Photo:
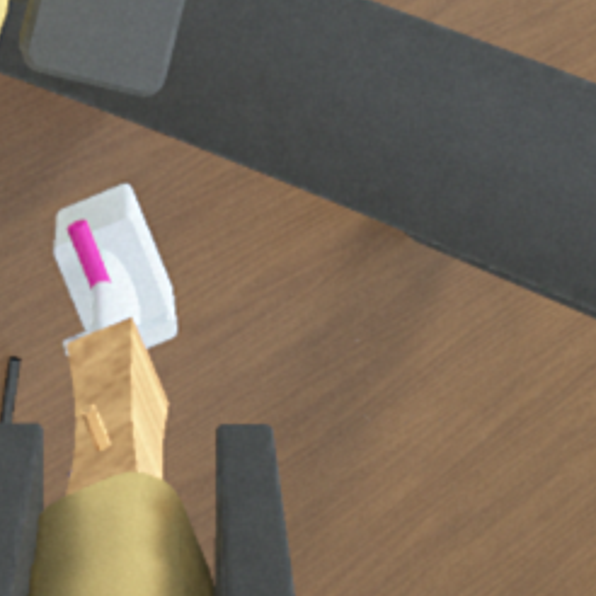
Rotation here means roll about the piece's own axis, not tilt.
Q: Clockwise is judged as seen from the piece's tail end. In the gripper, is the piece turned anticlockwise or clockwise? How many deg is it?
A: 22° anticlockwise
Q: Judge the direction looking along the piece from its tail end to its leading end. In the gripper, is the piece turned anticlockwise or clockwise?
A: anticlockwise
